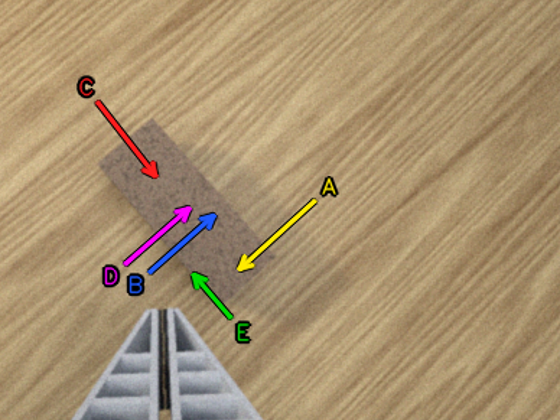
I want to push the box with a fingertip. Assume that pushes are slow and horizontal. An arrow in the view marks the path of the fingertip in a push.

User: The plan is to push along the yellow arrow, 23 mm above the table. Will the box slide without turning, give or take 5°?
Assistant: No
